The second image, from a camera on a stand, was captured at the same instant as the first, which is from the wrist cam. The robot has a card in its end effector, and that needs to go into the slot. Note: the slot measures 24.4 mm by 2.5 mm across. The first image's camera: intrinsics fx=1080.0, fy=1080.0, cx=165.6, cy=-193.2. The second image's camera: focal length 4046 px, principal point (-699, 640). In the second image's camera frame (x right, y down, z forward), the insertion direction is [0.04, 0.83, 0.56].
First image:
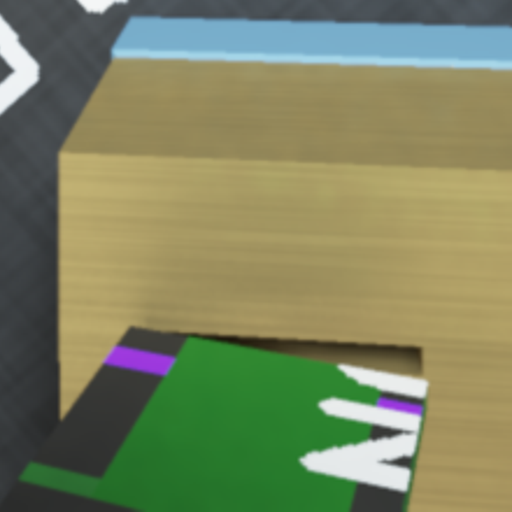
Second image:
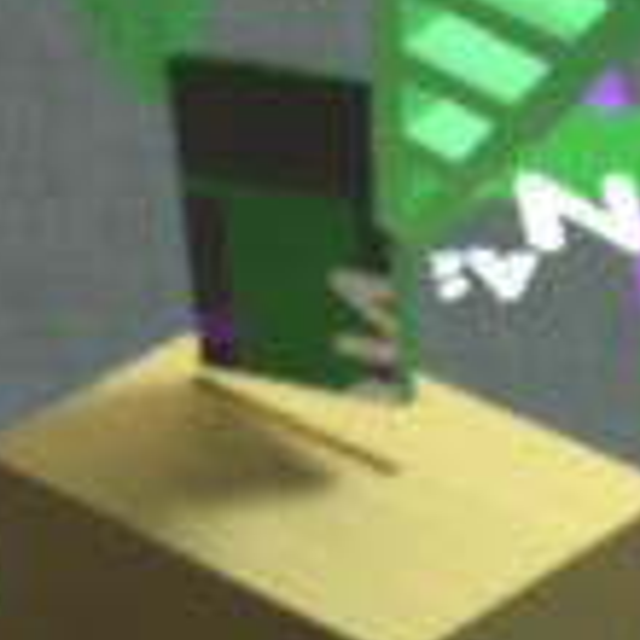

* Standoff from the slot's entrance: 3.9 mm
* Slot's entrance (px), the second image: (292, 424)
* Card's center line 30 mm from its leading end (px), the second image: (275, 85)
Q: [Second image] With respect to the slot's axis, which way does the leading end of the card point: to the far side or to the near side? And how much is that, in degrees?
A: Near side, 7°
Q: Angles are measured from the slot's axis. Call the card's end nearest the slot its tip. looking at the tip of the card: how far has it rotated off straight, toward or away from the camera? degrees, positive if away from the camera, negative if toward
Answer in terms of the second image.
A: -7°
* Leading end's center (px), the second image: (305, 384)
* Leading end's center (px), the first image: (272, 363)
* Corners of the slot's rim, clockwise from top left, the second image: (184, 382), (200, 373), (405, 468), (388, 477)
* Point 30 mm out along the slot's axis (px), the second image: (324, 142)
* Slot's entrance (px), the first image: (272, 352)
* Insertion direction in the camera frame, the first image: [0.11, -0.04, 0.99]
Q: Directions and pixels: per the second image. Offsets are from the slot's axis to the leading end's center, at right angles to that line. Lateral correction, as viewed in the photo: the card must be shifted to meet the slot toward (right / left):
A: Left
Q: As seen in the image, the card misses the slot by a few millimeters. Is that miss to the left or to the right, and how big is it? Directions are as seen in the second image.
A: To the right, 0.8 mm
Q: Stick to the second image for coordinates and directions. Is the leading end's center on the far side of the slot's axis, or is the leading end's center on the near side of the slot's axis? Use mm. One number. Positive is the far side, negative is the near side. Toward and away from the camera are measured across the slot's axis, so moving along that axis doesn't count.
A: 1.0
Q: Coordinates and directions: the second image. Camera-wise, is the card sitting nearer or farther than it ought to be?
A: farther
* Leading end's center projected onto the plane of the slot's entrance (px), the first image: (272, 337)
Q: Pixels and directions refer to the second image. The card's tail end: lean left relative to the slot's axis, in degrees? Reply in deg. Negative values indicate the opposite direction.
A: 11
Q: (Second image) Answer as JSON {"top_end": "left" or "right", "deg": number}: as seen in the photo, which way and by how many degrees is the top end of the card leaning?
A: {"top_end": "left", "deg": 11}
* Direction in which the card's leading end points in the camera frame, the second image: [0.19, 0.89, 0.40]
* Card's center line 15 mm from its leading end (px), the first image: (217, 485)
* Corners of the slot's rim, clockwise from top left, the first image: (126, 329), (422, 346), (421, 375), (126, 357)
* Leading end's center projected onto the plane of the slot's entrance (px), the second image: (301, 419)
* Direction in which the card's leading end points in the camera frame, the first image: [0.33, -0.05, 0.94]
